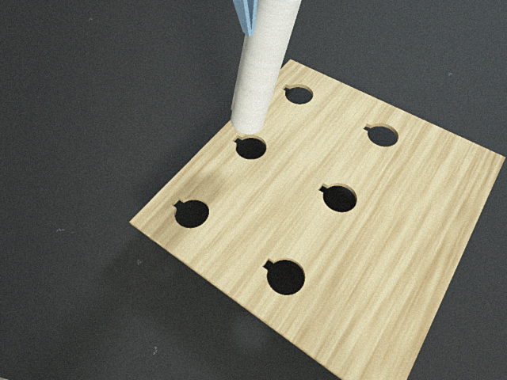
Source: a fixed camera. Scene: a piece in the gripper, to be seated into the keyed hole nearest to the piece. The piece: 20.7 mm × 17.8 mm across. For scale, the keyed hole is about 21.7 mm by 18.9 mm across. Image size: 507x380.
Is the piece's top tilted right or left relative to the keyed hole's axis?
Right
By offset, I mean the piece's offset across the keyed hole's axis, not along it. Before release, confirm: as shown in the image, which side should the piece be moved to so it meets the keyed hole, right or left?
Right
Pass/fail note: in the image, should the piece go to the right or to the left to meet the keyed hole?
To the right
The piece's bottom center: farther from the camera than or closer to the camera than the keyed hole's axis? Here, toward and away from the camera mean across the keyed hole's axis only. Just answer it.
Closer
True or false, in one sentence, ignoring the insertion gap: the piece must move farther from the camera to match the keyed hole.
True, it must move farther from the camera.
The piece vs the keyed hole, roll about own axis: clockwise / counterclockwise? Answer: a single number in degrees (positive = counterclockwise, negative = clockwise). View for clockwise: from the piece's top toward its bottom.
-17
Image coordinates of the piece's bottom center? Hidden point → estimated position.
(246, 121)
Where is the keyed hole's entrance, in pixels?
(251, 147)
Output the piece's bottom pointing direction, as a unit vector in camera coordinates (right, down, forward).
[-0.18, 0.55, 0.82]
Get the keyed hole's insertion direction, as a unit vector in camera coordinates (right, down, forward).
[0.01, 0.53, 0.85]
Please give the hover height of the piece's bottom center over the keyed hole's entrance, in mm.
25.0
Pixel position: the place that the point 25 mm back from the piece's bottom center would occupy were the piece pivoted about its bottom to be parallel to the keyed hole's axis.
(246, 86)
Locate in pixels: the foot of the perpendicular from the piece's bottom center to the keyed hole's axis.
(250, 118)
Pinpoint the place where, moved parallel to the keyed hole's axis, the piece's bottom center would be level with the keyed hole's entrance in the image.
(247, 150)
